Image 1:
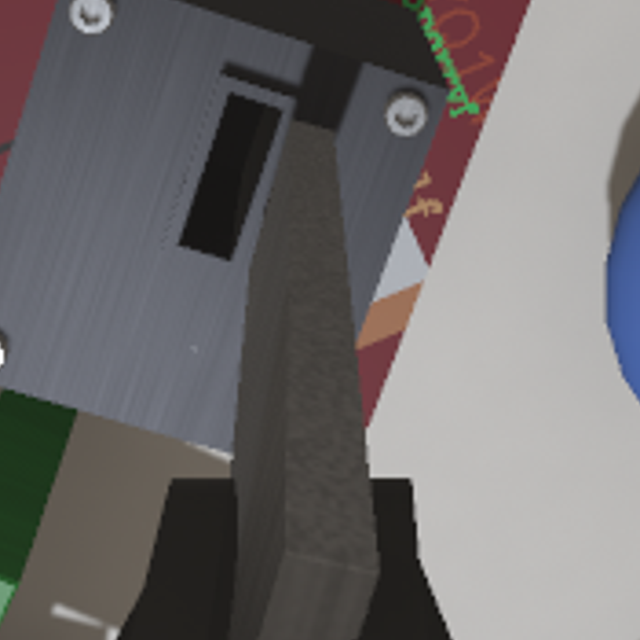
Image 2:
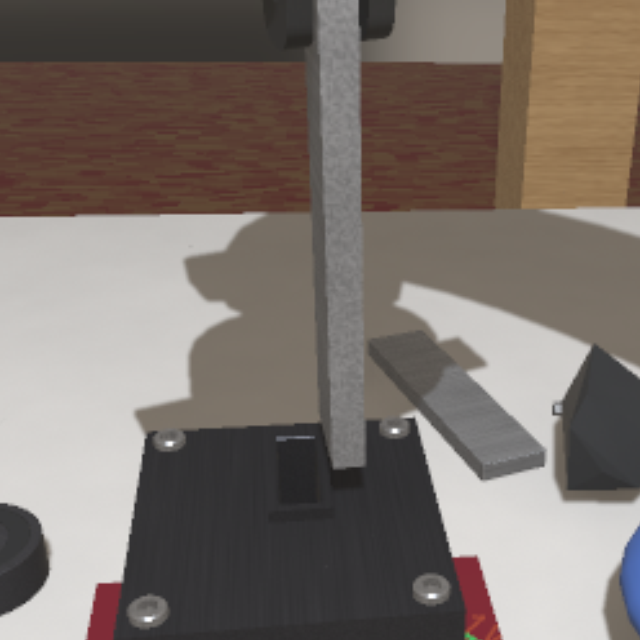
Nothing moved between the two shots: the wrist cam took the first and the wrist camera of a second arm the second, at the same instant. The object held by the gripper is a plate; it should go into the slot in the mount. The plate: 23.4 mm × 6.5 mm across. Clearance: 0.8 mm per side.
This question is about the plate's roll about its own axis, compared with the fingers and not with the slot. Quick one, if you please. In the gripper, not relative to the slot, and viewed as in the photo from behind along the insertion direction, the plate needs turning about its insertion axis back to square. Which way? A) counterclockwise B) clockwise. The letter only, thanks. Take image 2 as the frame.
A
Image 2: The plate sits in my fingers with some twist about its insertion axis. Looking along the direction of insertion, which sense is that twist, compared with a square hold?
Clockwise
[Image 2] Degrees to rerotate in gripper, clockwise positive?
-16°
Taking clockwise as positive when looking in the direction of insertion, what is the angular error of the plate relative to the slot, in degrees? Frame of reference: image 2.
-3°
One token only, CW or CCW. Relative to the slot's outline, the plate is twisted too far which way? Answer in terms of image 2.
CCW
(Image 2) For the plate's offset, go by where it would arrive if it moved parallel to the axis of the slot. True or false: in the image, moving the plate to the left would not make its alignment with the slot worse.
True
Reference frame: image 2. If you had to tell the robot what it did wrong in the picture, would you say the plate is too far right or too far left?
I'd say it's too far right.
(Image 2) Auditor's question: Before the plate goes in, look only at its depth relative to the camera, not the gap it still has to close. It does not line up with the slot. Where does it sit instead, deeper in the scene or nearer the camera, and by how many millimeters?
Deeper in the scene, 2.1 mm
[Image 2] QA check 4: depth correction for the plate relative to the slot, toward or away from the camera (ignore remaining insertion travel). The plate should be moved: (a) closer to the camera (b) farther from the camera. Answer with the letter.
a
